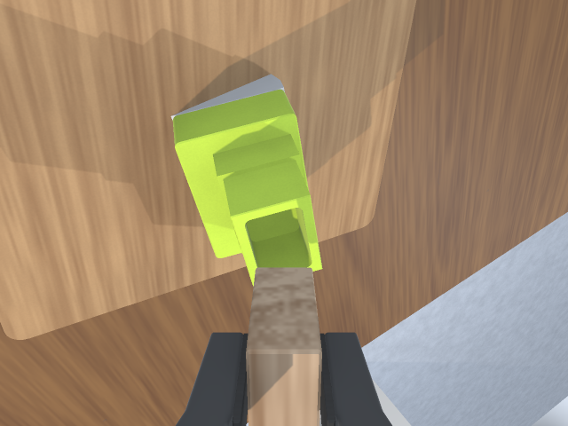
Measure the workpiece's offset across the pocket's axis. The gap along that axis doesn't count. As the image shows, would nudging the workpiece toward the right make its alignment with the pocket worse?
No
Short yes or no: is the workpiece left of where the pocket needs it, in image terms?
Yes
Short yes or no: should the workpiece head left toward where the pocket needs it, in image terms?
No
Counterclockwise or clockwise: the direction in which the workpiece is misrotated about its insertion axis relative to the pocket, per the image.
clockwise
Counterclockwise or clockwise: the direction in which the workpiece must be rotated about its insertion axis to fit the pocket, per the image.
counterclockwise
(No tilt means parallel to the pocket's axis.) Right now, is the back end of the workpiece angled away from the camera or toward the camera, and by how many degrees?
Toward the camera, 20 degrees
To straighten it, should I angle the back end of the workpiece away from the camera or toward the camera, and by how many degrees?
Away from the camera, 20 degrees
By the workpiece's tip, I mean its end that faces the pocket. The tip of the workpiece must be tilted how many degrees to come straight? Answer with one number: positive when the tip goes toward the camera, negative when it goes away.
+20°
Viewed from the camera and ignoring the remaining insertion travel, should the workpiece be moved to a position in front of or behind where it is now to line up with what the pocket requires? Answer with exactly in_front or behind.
in_front
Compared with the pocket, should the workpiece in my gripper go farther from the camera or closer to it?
It should go closer to the camera.
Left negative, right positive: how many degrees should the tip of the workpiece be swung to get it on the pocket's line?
-8°
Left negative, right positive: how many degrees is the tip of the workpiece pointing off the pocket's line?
8°
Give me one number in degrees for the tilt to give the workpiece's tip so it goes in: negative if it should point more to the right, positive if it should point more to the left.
+8°
